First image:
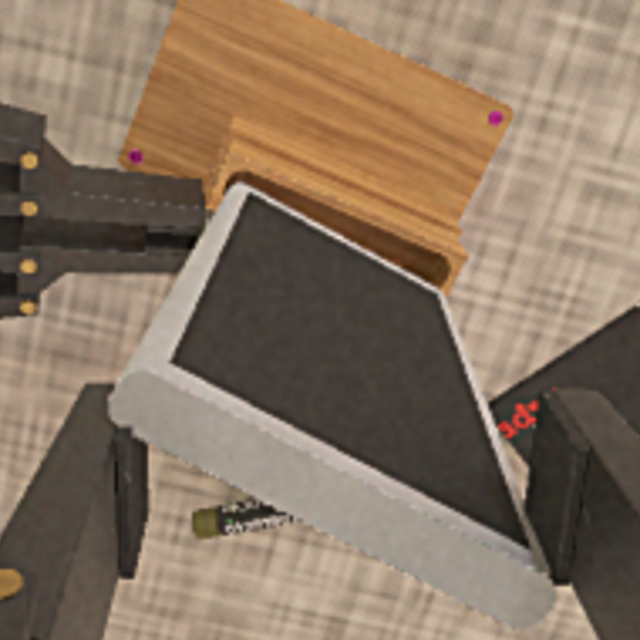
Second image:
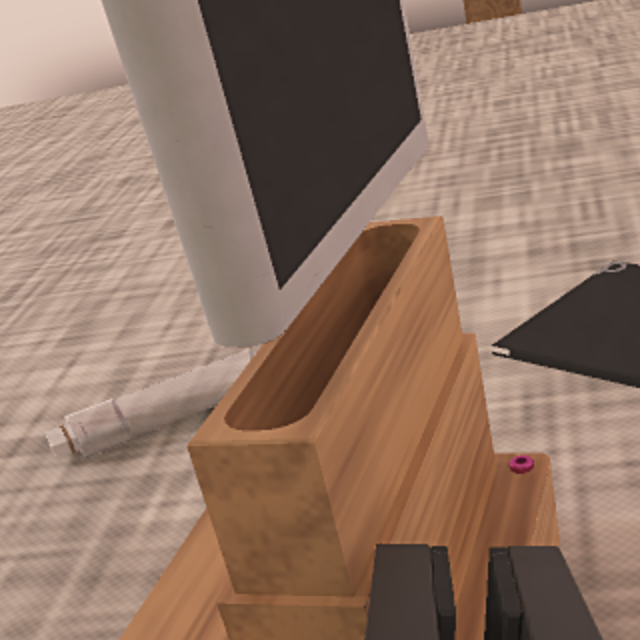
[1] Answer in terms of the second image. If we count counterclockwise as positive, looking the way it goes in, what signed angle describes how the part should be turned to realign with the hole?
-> 5°

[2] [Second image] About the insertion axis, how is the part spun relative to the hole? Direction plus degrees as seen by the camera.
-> CW 5°

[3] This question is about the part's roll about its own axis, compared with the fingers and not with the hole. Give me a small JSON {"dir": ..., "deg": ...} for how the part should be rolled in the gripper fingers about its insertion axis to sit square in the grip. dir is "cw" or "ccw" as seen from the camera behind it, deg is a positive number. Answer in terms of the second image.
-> {"dir": "ccw", "deg": 27}

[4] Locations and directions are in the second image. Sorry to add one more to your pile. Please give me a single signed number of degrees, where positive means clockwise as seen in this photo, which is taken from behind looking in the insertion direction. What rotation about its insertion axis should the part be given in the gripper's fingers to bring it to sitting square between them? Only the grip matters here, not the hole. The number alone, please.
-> -27

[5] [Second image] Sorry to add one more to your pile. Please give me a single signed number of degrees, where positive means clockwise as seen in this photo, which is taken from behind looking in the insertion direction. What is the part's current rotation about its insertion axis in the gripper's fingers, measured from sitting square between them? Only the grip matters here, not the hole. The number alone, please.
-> 27

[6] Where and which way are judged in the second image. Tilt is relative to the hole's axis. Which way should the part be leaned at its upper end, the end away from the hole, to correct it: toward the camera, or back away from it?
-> Back away from it

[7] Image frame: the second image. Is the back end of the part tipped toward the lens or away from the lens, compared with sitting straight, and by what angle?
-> Toward the lens, 3°

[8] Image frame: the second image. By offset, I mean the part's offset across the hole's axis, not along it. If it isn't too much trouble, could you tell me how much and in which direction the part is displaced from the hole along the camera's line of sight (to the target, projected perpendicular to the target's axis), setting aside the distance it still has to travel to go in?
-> 1.4 mm toward the camera

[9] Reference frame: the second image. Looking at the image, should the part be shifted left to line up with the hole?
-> Yes

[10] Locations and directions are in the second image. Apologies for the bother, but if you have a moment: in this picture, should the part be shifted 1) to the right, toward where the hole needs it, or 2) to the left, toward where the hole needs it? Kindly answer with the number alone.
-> 2

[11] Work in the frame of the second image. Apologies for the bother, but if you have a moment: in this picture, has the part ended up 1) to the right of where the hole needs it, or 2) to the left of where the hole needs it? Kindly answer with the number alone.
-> 1
